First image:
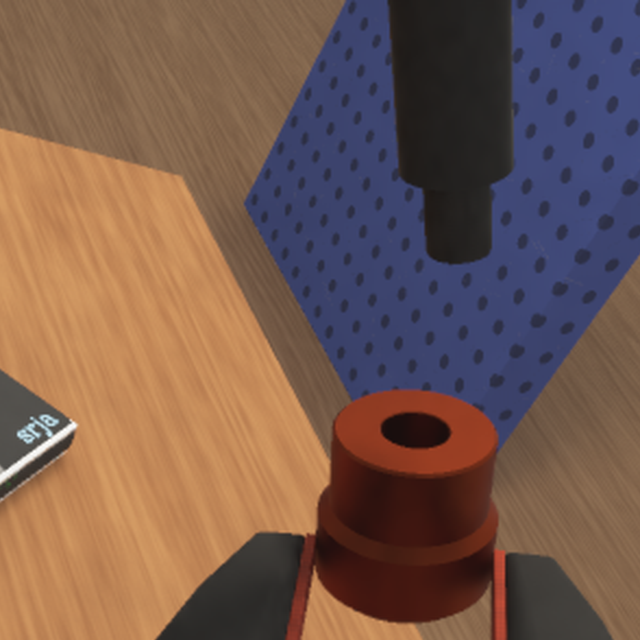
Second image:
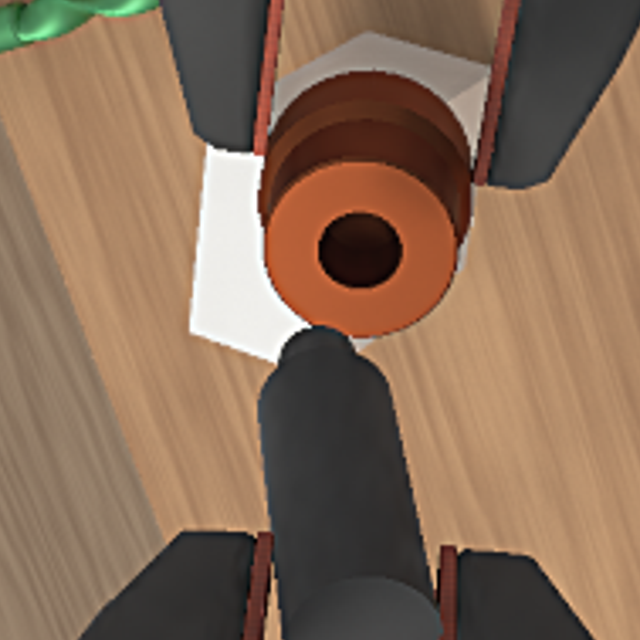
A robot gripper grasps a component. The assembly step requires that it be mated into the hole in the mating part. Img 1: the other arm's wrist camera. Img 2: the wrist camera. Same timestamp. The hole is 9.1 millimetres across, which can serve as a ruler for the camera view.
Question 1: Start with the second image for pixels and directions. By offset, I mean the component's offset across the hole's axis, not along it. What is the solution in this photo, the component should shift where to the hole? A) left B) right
B
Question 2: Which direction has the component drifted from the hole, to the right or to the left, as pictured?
It has drifted to the left.
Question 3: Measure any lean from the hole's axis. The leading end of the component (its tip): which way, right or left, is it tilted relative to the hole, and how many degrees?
Left, 8°
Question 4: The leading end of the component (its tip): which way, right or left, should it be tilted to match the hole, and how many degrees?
Right, 8°
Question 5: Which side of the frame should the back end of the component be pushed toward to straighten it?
Left
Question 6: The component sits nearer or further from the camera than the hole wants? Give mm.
Further, 0.6 mm.
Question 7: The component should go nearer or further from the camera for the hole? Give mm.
Nearer, 0.6 mm.
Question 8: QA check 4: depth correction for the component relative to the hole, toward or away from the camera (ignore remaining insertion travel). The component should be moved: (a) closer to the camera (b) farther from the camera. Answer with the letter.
a
